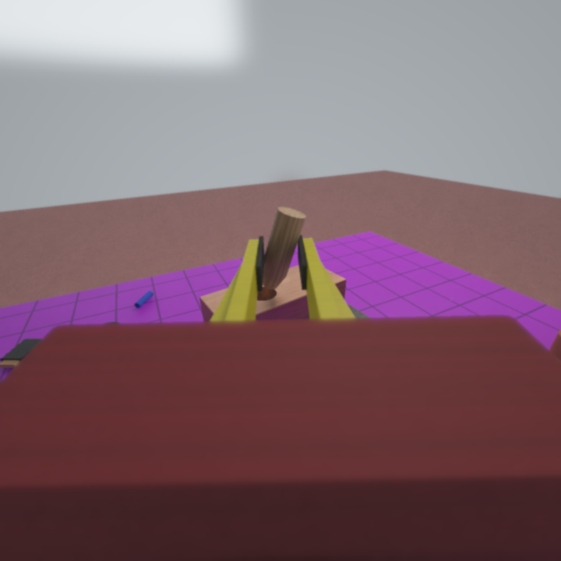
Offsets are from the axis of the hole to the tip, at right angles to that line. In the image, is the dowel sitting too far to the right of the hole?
Yes
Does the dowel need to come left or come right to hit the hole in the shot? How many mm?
Left, 3.6 mm
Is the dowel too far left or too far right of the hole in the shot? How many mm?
Right, 3.6 mm
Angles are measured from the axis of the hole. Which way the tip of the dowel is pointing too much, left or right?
It points too much to the left.
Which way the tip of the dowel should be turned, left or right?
It should be turned to the right.
